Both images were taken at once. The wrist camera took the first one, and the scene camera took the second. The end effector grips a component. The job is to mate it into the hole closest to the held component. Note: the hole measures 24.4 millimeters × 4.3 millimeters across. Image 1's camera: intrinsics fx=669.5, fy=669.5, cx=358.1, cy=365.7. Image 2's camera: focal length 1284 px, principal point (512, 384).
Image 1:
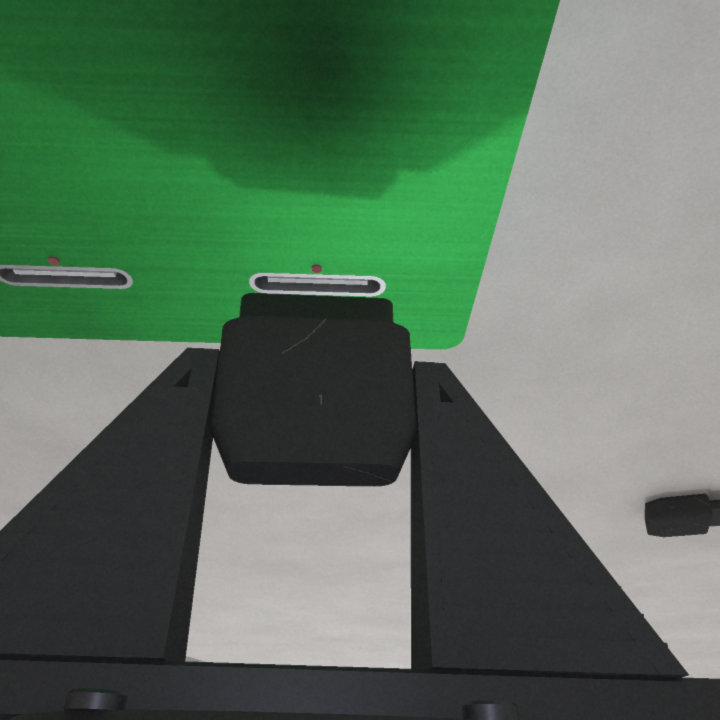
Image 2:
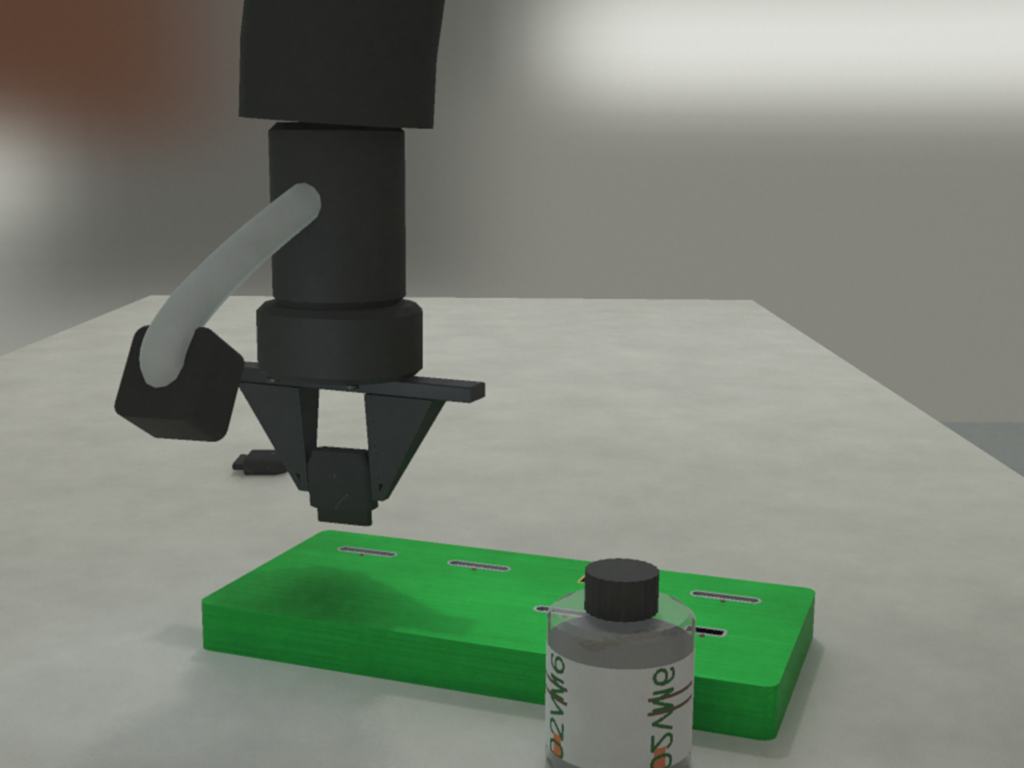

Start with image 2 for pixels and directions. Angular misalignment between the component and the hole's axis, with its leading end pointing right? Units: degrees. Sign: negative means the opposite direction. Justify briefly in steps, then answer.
Leading end at (344, 522)
20 mm back along its center line: (342, 473)
If it were straight, that would be at (344, 473)
The difference has a component of 2.0 px left
At about 2.59 px/mm, that's 2.0 / 2.59 = 0.8 mm
Its rear end leans asin(0.8 / 20) = 2° that way, so its leading end points right
So: +2
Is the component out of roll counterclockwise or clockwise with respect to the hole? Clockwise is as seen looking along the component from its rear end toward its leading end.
Clockwise
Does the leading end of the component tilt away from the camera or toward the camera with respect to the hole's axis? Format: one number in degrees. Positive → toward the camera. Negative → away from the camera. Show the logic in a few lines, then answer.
Leading end at (344, 522)
20 mm back along its center line: (342, 473)
If it were straight, that would be at (344, 473)
The difference has a component of 0.0 px toward the camera
At about 0.64 px/mm, that's 0.0 / 0.64 = 0.0 mm
Its rear end leans asin(0.0 / 20) = 0° that way
So: 0
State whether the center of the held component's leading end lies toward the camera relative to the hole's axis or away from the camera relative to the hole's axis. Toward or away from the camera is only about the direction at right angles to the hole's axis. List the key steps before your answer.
Image 2: leading end at (344, 522), hole at (367, 551)
Image 1: leading end at (317, 302), hole at (317, 284)
Let g be the gap along the axis, d the offset away from image 2's camera, and s the offset to the right in image 2
s ≈ -8.7 mm
In image 2 it looks 11.5 mm out along the axis: 0.95 g + 0.31 d = 11.5
In image 1 it looks 0.2 mm across the axis (right is positive): 0.52 d - 0.86 s = 0.2
Solving: g = 16.7 mm, d = -14.0 mm
So: Toward
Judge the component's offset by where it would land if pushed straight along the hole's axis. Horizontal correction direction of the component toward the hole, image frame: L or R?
R
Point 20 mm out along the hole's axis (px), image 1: (311, 373)
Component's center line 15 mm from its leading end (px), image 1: (315, 383)
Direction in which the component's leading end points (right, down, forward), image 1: [-0.02, -0.84, 0.54]
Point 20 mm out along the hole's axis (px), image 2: (366, 504)
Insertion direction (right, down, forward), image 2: [-0.01, 0.98, 0.18]
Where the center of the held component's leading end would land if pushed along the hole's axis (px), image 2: (345, 563)
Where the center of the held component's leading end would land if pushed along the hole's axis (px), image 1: (322, 225)
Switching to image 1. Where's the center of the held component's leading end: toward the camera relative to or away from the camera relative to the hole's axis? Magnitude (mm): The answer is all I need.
16.5 mm toward
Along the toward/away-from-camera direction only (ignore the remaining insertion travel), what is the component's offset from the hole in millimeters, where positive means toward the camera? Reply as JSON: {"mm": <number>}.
{"mm": 16.5}
